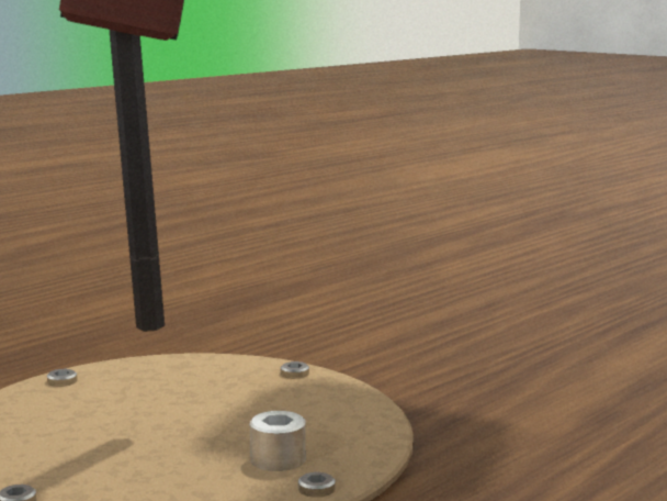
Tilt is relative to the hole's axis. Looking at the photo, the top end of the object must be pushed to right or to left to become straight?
right

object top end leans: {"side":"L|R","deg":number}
{"side":"L","deg":3}

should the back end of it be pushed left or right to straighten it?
right

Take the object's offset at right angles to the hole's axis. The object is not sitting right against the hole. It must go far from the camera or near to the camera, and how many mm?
Near to the camera, by 20 mm.

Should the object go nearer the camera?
Yes

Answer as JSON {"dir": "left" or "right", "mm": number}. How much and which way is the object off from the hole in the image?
{"dir": "left", "mm": 23}

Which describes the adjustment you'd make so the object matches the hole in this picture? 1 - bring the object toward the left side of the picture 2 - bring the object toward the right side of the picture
2

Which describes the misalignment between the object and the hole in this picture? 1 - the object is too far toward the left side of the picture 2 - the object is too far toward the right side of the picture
1
